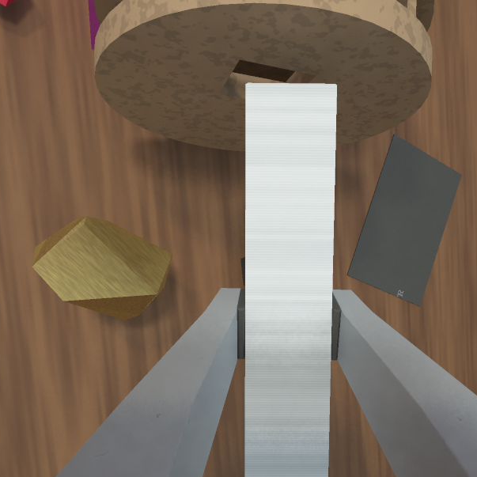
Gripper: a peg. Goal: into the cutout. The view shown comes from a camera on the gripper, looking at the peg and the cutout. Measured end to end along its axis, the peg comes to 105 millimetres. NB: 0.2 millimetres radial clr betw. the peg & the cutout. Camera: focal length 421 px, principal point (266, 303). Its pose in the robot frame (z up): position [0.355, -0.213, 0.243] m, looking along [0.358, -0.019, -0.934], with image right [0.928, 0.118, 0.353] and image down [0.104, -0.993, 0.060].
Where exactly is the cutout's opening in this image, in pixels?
(264, 85)

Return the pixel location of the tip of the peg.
(288, 100)

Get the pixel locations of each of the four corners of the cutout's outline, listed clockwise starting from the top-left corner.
(239, 59), (316, 75), (284, 105), (218, 94)

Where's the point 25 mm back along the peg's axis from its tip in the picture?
(287, 192)

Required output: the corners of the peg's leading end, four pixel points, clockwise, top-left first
(247, 82), (334, 83), (322, 114), (250, 113)

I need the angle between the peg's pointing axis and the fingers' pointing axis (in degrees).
77°

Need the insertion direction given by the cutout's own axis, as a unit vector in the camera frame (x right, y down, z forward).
[0.01, -1.00, -0.06]

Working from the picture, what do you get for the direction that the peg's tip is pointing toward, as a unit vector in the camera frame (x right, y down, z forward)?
[0.01, -1.00, -0.10]

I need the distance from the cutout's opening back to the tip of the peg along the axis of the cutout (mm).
9.8 mm

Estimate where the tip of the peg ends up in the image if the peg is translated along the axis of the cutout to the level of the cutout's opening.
(289, 63)

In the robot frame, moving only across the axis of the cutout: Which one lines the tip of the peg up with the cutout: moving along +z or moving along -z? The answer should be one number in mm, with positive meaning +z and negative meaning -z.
-14.8

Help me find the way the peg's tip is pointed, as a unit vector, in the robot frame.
[-0.13, 0.99, 0.03]

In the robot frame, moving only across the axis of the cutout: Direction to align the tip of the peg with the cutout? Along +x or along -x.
-x

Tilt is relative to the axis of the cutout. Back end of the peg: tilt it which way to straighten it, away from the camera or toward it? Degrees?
Toward the camera, 2°

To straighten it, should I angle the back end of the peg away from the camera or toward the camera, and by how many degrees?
Toward the camera, 2 degrees

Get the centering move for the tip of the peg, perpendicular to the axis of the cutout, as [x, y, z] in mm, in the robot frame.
[-1.6, -0.2, -14.8]

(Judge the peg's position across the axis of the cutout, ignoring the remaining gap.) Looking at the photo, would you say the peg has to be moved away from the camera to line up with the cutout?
Yes

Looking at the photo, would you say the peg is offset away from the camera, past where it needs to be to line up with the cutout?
No

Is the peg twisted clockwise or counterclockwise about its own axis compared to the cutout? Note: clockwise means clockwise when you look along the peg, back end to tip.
counterclockwise

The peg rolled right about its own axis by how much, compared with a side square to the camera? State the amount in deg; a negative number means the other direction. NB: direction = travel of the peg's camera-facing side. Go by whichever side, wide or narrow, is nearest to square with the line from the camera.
3
